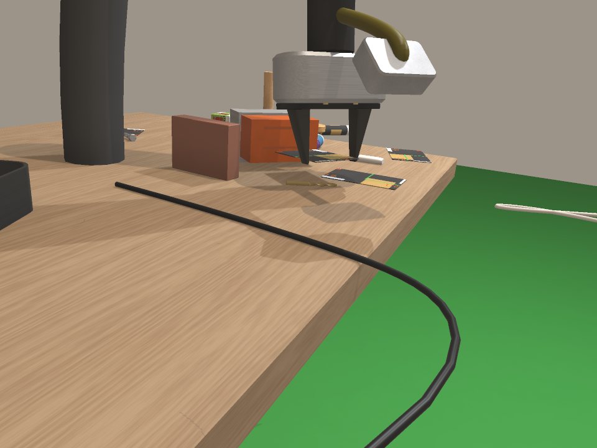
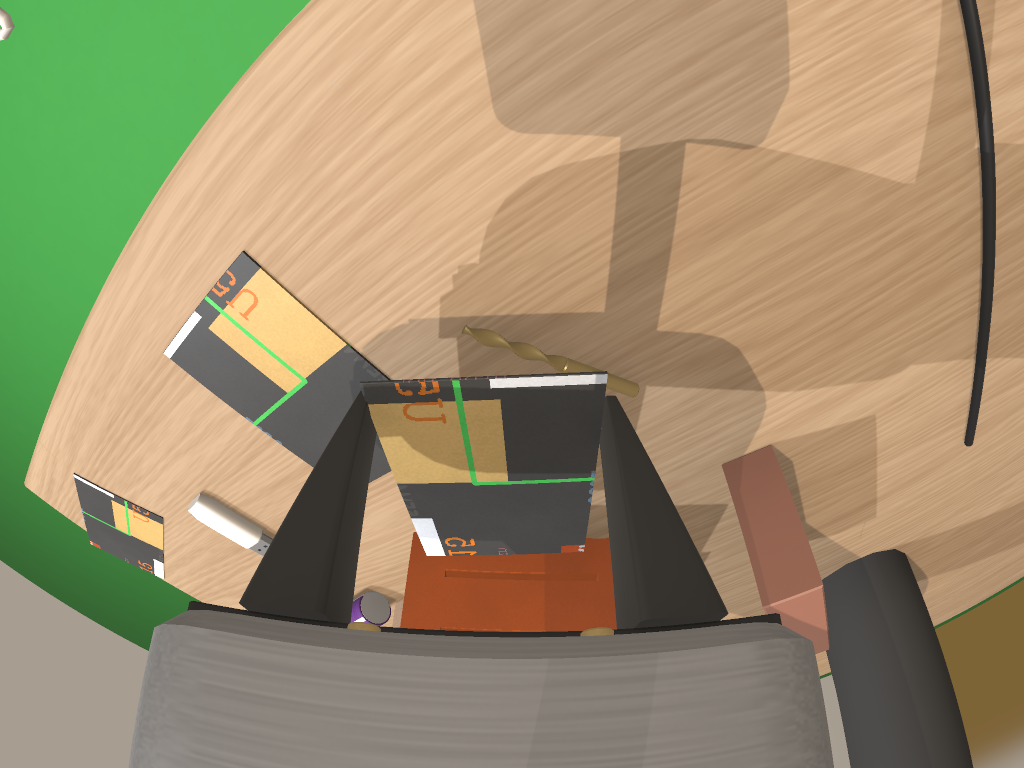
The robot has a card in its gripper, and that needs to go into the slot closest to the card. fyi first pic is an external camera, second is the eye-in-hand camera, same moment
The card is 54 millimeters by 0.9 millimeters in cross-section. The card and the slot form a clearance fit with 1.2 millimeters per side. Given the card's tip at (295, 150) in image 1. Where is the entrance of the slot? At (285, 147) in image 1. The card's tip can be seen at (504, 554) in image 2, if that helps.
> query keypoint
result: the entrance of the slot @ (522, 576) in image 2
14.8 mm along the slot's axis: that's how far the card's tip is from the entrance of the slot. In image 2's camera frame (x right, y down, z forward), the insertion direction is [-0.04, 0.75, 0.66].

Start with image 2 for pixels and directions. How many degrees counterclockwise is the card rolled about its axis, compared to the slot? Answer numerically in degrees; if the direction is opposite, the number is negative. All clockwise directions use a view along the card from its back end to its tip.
1.2
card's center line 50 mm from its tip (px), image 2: (493, 472)

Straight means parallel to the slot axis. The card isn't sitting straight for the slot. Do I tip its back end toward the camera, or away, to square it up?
Away

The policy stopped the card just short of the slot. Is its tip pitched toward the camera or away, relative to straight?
Its tip is pitched away from the camera.
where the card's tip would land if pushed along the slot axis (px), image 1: (290, 148)

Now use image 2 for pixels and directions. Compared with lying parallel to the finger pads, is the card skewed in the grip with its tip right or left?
right

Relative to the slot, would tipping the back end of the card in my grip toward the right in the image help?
Yes
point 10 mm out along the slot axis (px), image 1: (288, 149)

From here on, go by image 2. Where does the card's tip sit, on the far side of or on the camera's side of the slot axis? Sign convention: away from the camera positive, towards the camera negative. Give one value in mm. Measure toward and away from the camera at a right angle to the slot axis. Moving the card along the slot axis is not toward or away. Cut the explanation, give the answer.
0.1

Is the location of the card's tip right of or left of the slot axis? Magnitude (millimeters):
left, 6.9 mm

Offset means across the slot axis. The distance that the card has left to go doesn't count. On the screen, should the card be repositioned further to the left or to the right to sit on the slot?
It should be repositioned further to the right.
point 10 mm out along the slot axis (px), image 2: (524, 562)
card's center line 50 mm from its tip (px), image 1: (318, 156)
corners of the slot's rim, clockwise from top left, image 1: (263, 146), (306, 146), (306, 148), (262, 149)
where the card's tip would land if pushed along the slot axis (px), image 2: (503, 574)

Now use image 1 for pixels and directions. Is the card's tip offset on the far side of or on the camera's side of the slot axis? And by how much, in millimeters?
far side, 6.5 mm

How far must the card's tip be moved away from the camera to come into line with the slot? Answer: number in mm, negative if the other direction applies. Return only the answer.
-6.5
